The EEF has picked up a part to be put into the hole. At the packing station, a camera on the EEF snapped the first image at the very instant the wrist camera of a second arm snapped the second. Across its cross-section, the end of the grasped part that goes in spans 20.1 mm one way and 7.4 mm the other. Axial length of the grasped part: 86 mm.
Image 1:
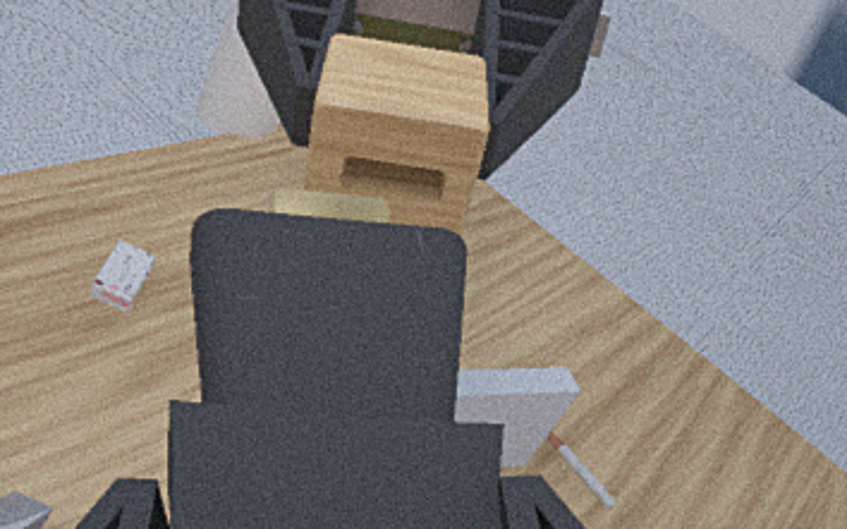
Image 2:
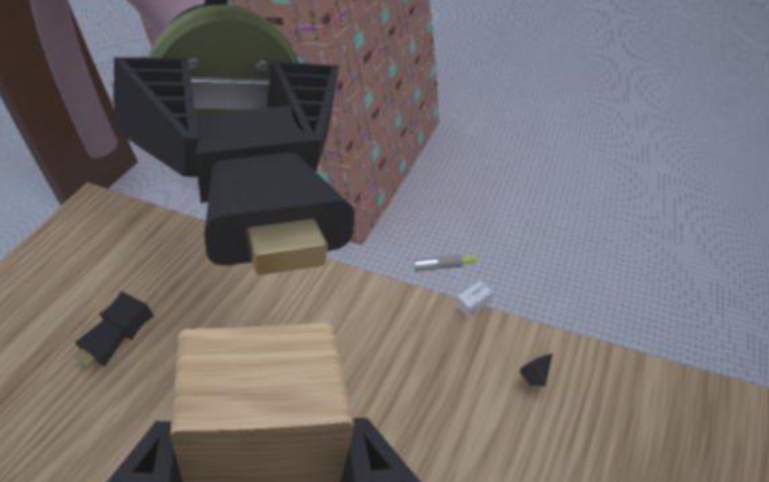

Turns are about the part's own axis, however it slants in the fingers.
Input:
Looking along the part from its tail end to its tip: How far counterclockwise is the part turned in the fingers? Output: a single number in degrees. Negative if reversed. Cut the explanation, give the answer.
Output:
-8

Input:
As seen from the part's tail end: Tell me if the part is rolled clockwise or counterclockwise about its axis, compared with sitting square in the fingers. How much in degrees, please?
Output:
8° clockwise

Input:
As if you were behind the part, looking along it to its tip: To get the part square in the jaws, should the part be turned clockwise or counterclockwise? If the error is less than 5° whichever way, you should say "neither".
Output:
Counterclockwise
